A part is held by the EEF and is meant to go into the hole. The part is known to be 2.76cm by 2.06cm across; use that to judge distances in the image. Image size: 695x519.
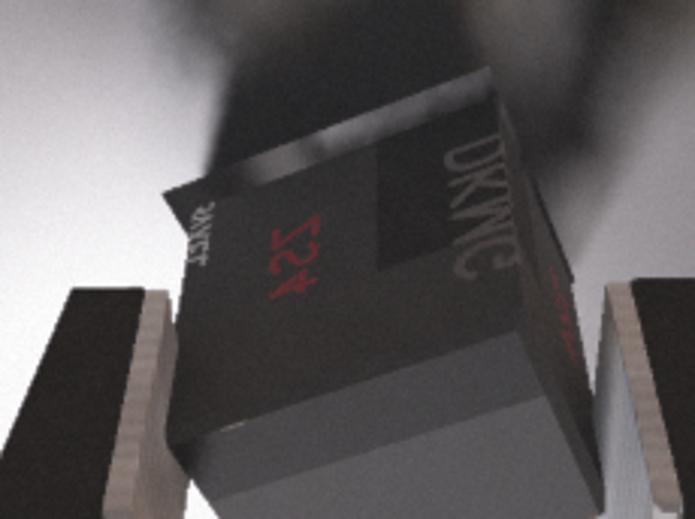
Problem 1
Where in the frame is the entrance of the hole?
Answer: (373, 238)
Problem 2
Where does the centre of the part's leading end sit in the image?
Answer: (386, 243)
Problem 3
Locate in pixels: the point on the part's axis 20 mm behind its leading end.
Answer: (389, 386)
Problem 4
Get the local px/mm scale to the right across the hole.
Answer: 11.3
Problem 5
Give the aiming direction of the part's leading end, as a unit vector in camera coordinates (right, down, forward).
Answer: [-0.01, -0.65, 0.76]
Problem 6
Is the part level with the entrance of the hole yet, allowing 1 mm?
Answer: Yes
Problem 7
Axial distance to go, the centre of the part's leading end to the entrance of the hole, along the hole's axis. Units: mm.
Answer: 0.2 mm
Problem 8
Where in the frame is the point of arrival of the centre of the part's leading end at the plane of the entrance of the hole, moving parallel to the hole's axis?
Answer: (386, 242)
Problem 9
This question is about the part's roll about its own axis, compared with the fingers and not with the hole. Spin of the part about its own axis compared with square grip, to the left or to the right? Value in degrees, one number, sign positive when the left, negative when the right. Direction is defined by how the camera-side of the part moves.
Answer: 22
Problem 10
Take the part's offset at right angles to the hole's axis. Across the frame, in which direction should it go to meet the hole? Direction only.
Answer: left
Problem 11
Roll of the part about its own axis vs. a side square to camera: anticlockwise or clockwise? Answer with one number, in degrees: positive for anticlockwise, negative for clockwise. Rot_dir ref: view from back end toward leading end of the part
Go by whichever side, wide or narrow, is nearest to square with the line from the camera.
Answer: 22
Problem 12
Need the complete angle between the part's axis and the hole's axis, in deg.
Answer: 0
